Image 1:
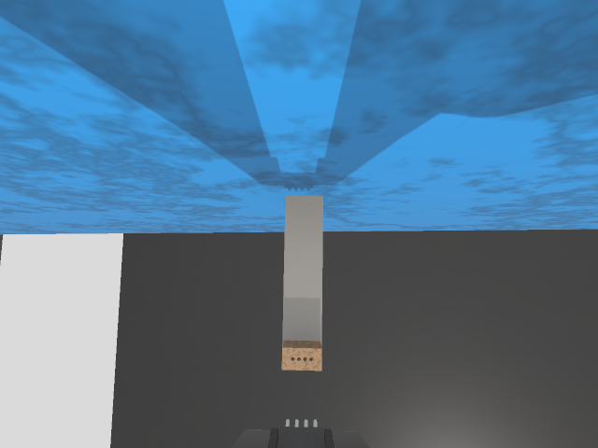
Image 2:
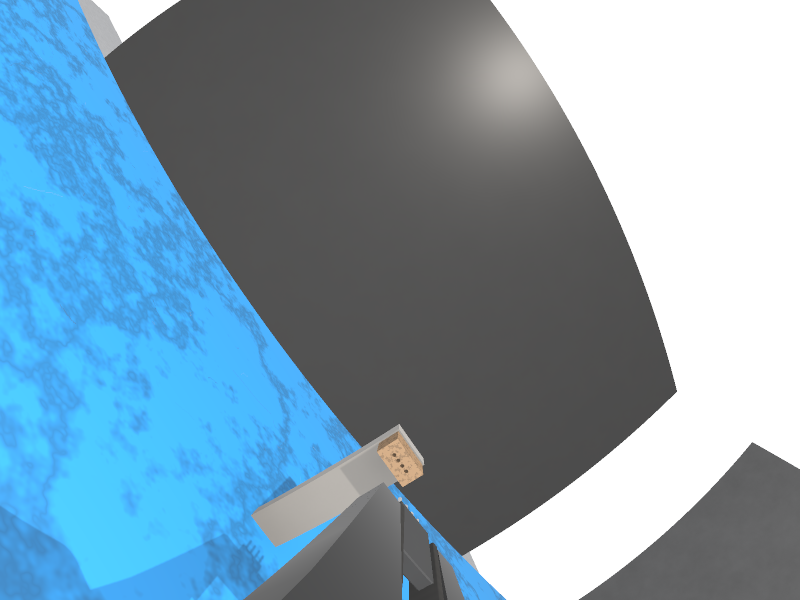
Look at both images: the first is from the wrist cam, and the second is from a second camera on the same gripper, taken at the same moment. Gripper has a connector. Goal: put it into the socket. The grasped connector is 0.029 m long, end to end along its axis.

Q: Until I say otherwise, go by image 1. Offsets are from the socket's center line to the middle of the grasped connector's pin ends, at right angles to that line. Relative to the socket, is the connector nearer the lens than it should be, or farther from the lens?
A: Farther

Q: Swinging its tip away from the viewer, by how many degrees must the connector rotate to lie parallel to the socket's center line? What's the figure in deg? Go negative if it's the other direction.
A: 0
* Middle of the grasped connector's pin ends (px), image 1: [301, 421]
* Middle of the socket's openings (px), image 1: [301, 359]
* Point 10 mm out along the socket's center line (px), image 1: [301, 367]
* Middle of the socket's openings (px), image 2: [400, 463]
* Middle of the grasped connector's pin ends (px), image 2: [408, 509]
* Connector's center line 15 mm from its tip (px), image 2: [409, 537]
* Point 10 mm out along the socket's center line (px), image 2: [399, 472]
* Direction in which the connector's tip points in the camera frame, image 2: [0.01, 0.09, 1.00]
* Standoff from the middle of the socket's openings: 44.6 mm
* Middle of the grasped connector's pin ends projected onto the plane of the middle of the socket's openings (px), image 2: [408, 458]
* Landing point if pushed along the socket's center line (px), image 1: [301, 367]

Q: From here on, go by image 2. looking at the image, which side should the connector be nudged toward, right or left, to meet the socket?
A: left
